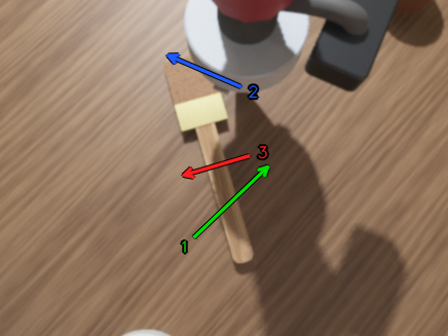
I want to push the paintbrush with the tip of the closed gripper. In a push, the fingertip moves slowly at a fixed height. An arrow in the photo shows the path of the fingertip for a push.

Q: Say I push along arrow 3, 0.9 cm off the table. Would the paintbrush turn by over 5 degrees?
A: Yes
